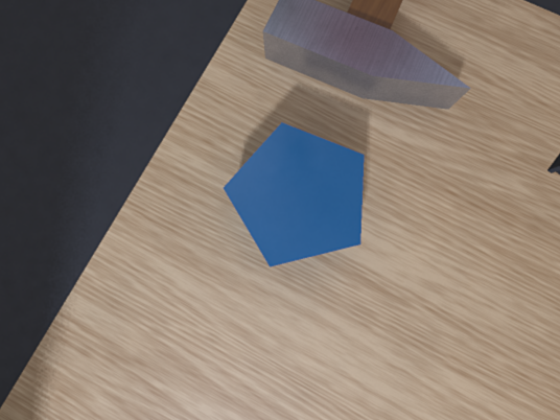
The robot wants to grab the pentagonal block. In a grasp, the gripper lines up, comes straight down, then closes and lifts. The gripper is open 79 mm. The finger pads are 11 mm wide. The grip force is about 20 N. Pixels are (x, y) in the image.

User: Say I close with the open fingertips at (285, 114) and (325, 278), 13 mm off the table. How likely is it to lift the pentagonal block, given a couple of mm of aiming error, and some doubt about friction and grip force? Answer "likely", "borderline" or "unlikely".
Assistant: likely
